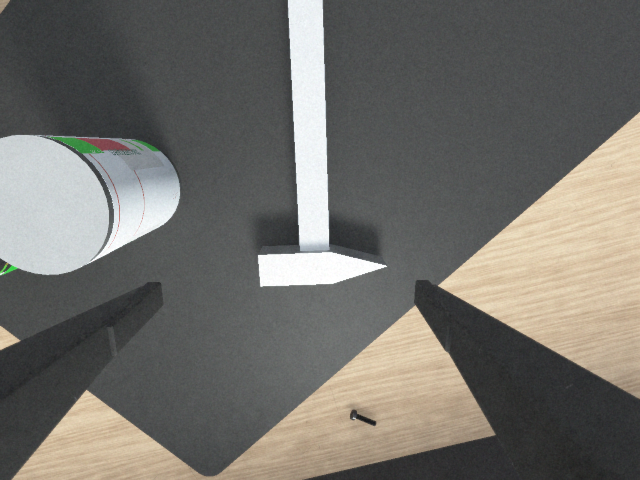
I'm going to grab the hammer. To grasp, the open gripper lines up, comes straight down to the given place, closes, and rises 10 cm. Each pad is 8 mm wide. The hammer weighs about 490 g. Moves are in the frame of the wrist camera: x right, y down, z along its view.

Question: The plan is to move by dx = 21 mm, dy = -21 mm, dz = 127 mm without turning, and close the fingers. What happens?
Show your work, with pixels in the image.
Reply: Open fingertips: (263, 240) and (398, 240)
Their height above the table: 34 mm
Way in: clear.
Between the pads: nothing. They close 15 mm short of it.
Answer: The fingers miss it, and close on air.

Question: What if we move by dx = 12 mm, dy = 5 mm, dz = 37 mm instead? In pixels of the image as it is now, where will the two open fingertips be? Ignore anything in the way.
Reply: (217, 293) and (419, 291)

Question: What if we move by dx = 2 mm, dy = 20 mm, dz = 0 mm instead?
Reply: (168, 341) and (419, 339)

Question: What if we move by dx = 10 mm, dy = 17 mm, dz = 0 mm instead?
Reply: (186, 334) and (437, 332)

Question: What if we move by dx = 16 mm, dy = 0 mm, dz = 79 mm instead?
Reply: (242, 274) and (406, 273)

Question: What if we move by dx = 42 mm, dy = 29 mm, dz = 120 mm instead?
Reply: (289, 308) and (428, 307)

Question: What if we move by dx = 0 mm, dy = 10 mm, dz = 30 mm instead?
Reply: (189, 305) and (398, 303)

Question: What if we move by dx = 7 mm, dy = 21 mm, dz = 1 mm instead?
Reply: (179, 344) and (429, 341)

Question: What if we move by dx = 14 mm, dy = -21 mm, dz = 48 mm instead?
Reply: (226, 241) and (416, 240)
